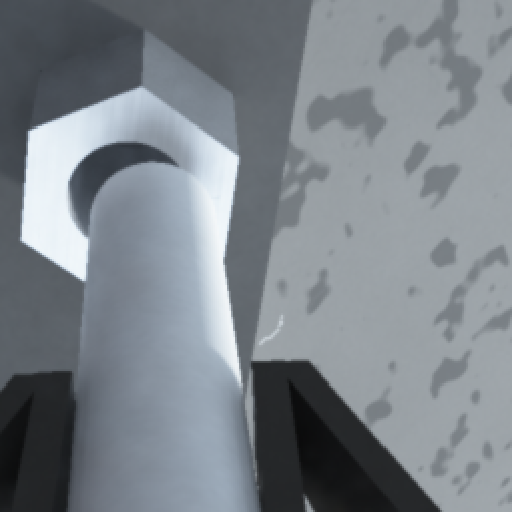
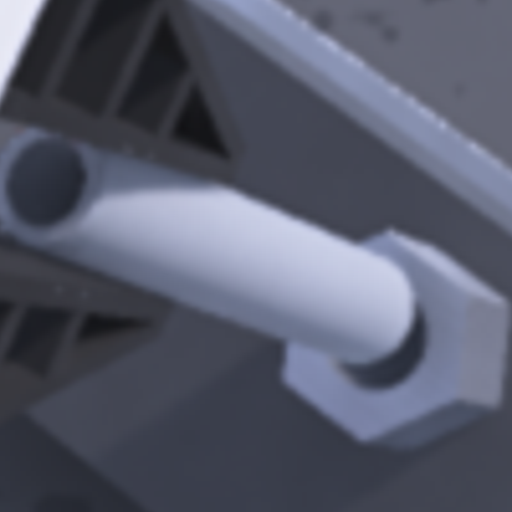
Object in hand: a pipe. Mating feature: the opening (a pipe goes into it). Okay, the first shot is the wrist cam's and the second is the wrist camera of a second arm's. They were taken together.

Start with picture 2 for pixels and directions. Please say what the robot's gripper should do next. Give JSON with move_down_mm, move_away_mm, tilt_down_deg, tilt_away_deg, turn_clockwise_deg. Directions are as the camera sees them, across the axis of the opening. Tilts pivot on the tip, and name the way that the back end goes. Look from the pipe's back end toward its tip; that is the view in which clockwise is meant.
{"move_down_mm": 2.0, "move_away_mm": 0.0, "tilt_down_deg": 3, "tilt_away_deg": -7, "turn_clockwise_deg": 0}
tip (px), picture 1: (153, 222)
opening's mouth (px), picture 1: (128, 198)
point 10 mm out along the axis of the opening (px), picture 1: (125, 257)
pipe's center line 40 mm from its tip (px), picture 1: (162, 466)
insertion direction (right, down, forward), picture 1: [-0.07, -0.55, 0.83]
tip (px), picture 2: (362, 309)
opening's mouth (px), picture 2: (375, 336)
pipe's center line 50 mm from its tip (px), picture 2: (76, 194)
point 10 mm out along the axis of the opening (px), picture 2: (337, 327)
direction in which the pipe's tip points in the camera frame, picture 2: [0.46, 0.18, 0.87]
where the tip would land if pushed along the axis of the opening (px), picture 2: (381, 314)
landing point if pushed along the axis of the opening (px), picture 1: (154, 193)
